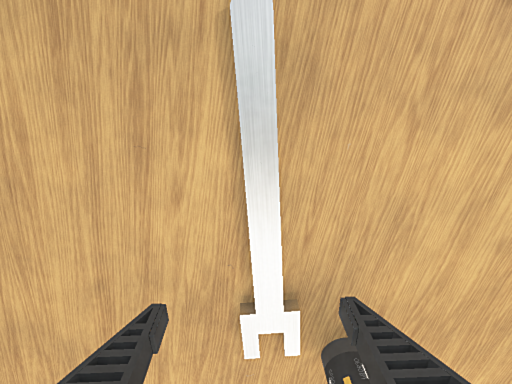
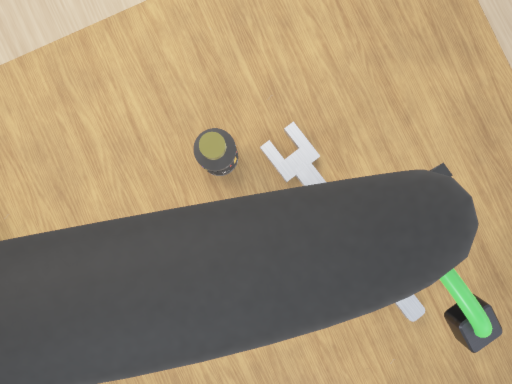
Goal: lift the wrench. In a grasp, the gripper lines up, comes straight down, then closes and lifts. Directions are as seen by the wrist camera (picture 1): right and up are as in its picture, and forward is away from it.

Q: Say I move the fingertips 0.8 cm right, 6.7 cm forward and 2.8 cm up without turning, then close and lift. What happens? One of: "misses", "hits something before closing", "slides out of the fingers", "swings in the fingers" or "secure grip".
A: misses

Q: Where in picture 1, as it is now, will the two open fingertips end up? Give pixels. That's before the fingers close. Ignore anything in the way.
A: (208, 233) and (321, 229)

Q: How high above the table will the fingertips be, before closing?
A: 1.7 cm
